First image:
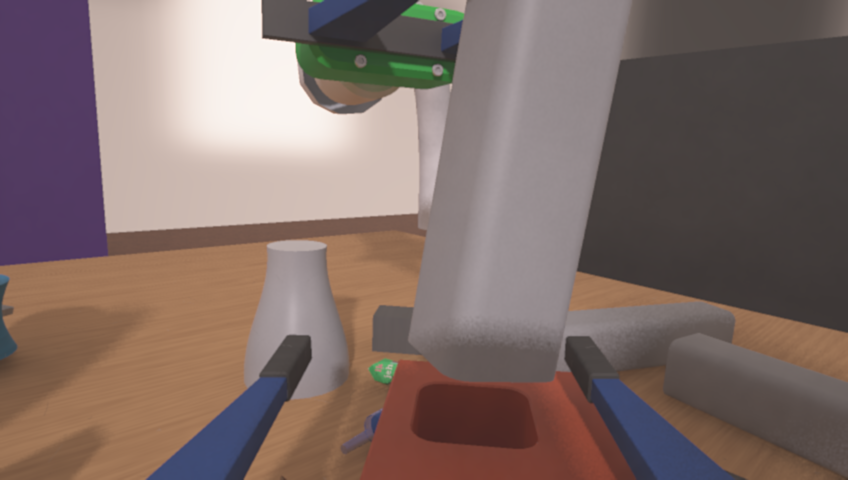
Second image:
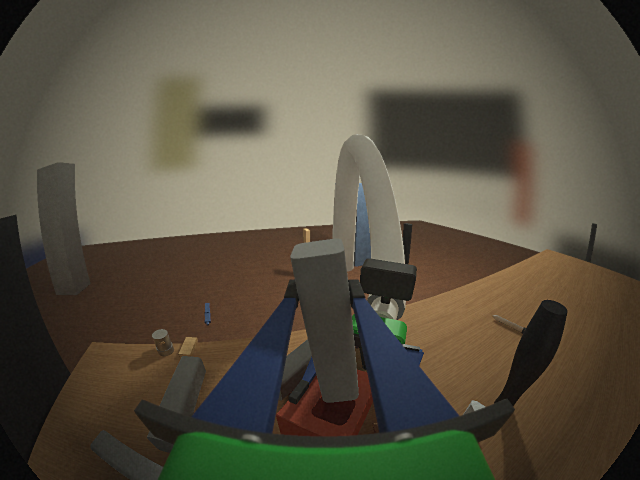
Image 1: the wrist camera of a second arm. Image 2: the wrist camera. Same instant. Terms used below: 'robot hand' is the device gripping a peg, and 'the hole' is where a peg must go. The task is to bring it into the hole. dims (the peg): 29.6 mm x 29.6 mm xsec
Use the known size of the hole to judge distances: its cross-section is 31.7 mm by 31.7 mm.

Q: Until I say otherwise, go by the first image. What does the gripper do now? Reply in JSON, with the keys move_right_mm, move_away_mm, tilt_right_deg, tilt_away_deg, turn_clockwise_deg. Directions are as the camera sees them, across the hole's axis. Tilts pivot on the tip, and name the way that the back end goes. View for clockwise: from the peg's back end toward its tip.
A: {"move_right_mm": -0.1, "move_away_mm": 9.1, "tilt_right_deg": -7, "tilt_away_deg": -5, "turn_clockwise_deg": 26}
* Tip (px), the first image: (478, 357)
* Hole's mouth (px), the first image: (474, 410)
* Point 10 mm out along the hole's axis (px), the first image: (476, 376)
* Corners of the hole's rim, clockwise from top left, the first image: (420, 380), (526, 388), (542, 449), (409, 438)
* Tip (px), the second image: (340, 388)
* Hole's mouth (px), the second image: (334, 407)
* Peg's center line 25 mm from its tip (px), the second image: (336, 369)
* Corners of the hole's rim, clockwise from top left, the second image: (325, 390), (357, 400), (343, 427), (309, 413)
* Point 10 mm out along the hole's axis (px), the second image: (334, 401)
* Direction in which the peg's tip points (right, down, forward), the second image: [0.15, 0.96, 0.25]
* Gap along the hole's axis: 1.93 cm
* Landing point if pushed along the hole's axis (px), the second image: (338, 400)
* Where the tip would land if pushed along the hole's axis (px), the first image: (473, 429)
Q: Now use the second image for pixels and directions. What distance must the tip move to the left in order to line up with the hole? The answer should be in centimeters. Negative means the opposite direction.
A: 0.36
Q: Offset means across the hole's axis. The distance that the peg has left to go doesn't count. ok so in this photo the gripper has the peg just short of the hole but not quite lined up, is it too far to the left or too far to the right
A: too far to the right
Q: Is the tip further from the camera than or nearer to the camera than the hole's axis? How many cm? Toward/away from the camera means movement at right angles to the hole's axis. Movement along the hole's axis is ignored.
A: 0.84 cm further
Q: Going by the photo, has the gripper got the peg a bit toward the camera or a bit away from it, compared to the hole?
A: A bit away from the camera, 8.4 mm.
